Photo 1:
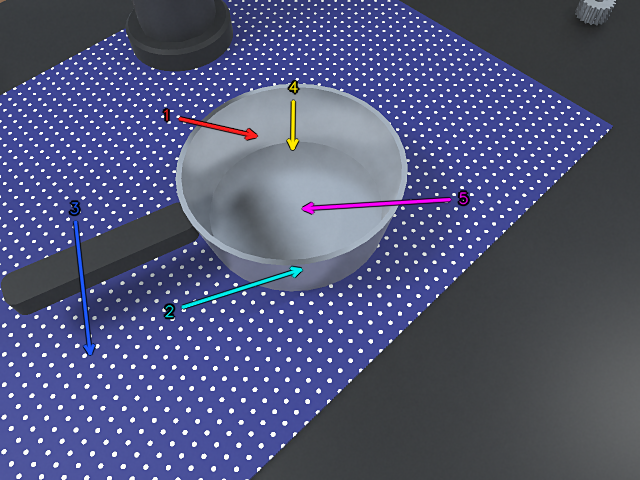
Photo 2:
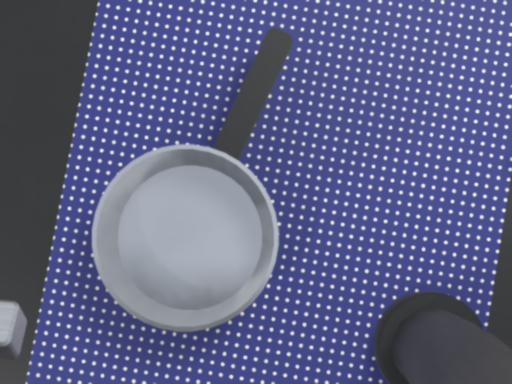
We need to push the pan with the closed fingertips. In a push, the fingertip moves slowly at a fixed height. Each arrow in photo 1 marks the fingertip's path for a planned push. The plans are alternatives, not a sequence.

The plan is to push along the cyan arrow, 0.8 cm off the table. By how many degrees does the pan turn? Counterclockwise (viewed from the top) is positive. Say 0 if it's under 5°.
24

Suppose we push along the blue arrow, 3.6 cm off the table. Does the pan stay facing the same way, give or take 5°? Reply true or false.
false

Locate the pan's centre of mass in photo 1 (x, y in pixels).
(284, 199)
